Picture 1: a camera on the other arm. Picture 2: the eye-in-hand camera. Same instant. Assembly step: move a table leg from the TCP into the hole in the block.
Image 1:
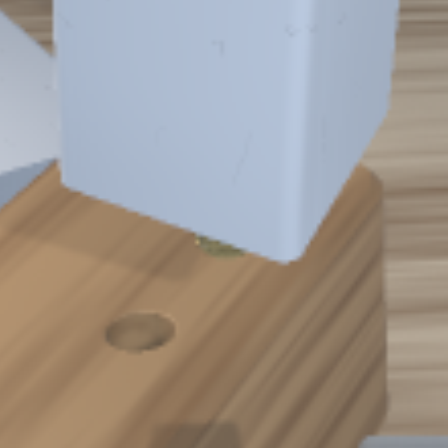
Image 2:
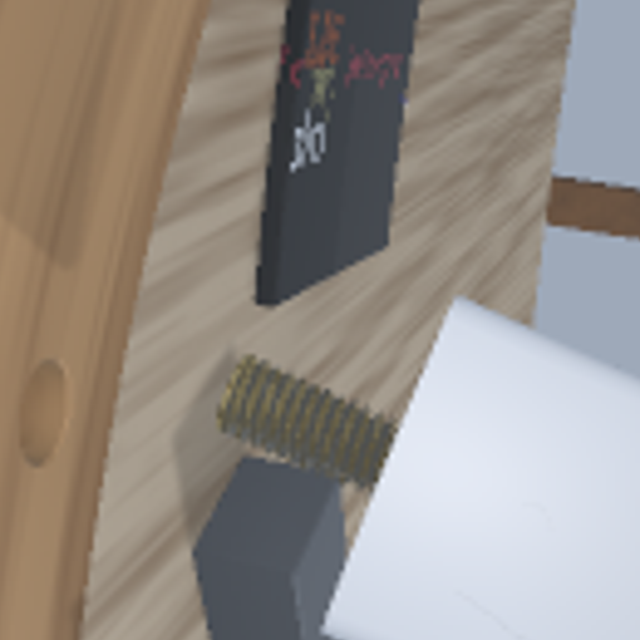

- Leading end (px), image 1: [226, 237]
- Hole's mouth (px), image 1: [140, 330]
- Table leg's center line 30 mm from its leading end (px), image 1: [230, 50]
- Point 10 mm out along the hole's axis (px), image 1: [132, 263]
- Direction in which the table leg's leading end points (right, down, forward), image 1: [-0.12, 0.65, 0.75]
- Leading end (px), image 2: [232, 391]
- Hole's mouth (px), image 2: [46, 412]
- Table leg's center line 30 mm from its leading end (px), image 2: [533, 521]
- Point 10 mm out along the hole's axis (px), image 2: [146, 433]
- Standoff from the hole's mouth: 13 mm
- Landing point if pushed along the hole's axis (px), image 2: [108, 367]
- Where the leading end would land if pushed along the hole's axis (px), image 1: [233, 324]
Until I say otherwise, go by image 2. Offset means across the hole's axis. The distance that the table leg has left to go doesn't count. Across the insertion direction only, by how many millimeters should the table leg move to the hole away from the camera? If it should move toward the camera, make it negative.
-11 mm
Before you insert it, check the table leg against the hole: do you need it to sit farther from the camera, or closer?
Closer
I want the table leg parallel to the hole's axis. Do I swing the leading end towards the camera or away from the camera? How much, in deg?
Away, 11°
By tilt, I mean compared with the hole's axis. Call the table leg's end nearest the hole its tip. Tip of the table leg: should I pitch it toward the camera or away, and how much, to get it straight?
Away, 11°
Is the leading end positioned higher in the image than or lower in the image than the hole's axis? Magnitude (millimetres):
Higher, 5 mm
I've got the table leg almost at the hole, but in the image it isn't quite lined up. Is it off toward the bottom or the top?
top
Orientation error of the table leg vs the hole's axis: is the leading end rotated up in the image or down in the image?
Up
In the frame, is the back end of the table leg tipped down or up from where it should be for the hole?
down
